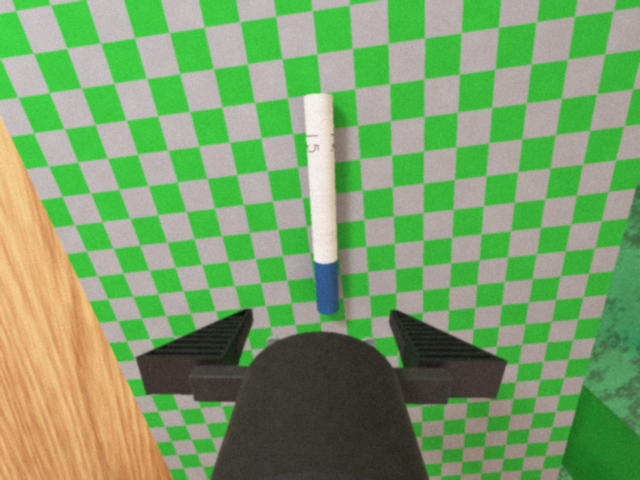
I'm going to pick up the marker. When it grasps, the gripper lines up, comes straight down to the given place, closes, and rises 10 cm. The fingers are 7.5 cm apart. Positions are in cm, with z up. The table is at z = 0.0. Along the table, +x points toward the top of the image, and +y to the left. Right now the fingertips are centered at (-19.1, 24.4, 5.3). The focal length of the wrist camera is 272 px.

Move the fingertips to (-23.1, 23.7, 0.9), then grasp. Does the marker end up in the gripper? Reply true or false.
false

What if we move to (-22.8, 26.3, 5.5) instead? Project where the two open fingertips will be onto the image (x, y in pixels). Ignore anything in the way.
(226, 370) and (352, 371)

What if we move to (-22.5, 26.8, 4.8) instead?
(221, 356) and (343, 357)
